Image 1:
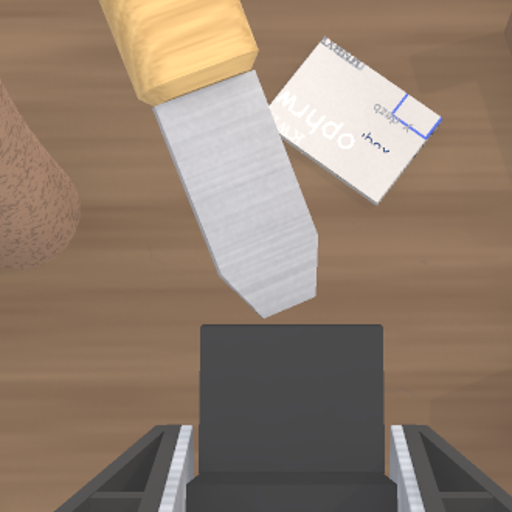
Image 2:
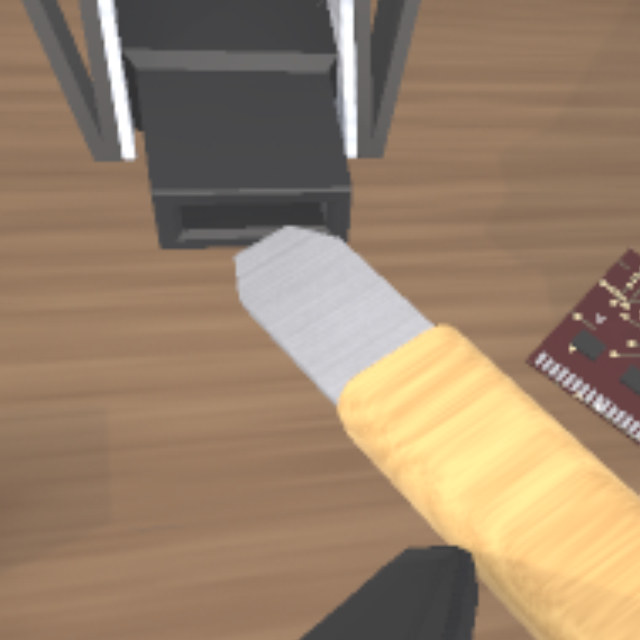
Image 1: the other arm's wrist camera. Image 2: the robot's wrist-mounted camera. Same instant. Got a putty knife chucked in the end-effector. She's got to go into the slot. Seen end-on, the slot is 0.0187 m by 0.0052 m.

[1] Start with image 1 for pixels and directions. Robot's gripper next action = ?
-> Tilt the putty knife's tail end 21 degrees to the right and 21 degrees further from the camera, pivoting on its tip. Twist it 14 degrees clockwise, as seen from its tail end. Then slide it straight in.
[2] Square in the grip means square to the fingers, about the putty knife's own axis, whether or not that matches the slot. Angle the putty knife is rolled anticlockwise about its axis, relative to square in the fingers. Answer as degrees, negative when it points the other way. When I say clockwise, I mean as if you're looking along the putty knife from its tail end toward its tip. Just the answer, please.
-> 6
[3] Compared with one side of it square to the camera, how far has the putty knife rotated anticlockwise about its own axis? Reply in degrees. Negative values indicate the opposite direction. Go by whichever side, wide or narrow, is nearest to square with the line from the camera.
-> 16
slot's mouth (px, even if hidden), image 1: (291, 333)
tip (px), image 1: (289, 307)
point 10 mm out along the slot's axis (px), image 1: (291, 266)
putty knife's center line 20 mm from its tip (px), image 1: (237, 175)
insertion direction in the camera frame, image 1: [0.00, 0.98, -0.19]
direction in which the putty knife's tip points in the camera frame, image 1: [0.36, 0.92, 0.16]
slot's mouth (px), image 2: (256, 221)
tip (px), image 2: (262, 242)
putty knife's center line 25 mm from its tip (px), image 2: (361, 341)
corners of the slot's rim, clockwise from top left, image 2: (180, 210), (327, 206), (326, 231), (183, 235)
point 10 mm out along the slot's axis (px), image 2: (266, 282)
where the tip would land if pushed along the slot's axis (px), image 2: (258, 220)
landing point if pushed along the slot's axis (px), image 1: (289, 333)
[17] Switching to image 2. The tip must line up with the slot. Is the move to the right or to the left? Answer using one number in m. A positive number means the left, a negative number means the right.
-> 0.0004
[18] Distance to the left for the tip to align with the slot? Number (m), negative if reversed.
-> 0.0004
